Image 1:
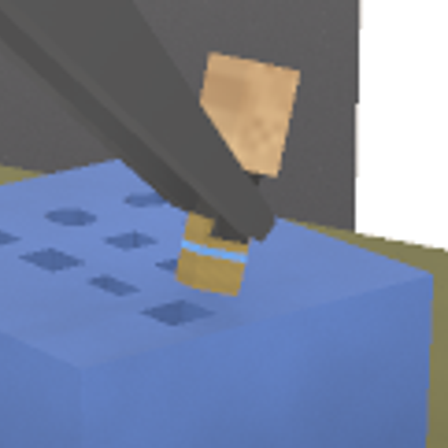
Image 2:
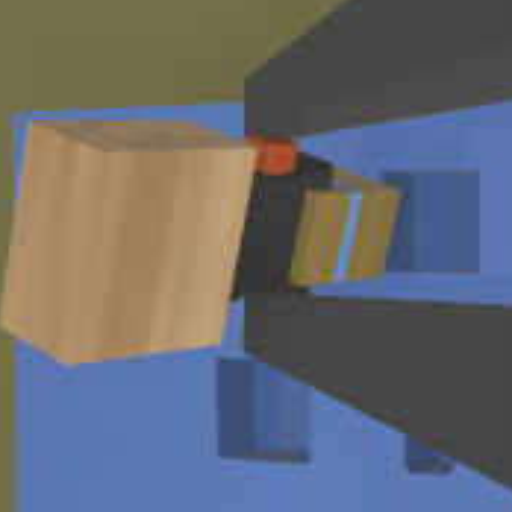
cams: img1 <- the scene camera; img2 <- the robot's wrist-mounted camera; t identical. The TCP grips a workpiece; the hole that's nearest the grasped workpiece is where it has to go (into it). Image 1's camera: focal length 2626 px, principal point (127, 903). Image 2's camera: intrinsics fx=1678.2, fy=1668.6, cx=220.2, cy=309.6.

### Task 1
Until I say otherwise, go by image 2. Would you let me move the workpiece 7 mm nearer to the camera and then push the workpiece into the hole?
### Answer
No. Tilt the workpiece's tail end 4 degrees toward the top of the picture and 18 degrees nearer to the camera, pivoting on its tip. Turn it 17 degrees anticlockwise, as seen from its tail end. Then make that move, and guide it straight in.
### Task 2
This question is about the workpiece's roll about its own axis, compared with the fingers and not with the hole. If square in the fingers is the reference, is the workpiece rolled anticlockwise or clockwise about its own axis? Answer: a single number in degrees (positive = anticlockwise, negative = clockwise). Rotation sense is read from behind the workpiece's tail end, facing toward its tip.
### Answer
-18
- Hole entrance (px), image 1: (177, 312)
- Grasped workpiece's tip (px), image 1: (206, 288)
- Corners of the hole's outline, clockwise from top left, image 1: (137, 311), (183, 299), (218, 314), (172, 326)
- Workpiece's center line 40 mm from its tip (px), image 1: (252, 69)
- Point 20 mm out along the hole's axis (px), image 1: (176, 206)
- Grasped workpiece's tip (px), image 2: (358, 220)
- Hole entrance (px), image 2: (429, 221)
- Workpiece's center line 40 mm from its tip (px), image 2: (59, 241)
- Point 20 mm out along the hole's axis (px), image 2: (356, 219)
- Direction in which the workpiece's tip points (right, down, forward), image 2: [0.71, -0.08, 0.70]
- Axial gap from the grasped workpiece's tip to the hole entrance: 3 mm
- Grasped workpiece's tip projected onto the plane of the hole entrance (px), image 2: (370, 220)
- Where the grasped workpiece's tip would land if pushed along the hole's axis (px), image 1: (206, 305)
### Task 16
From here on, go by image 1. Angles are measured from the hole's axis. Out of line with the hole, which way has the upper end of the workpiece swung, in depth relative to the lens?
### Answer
Away from the lens
